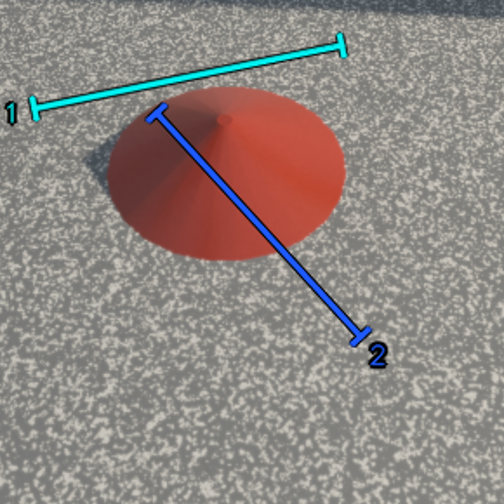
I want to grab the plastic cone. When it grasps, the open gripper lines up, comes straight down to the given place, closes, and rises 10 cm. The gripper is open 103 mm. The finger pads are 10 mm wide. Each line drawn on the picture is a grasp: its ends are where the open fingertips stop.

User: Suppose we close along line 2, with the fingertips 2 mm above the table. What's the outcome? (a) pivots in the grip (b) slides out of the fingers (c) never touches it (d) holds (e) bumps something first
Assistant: e
